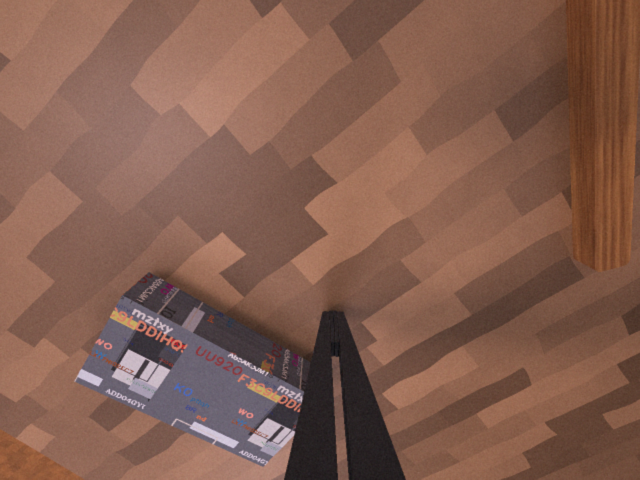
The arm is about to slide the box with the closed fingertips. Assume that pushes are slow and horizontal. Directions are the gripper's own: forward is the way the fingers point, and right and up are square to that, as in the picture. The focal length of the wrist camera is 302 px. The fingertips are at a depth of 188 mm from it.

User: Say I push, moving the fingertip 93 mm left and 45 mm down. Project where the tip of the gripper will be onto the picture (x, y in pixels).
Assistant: (192, 370)

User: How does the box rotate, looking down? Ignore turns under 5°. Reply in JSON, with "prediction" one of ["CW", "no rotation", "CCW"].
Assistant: {"prediction": "no rotation"}
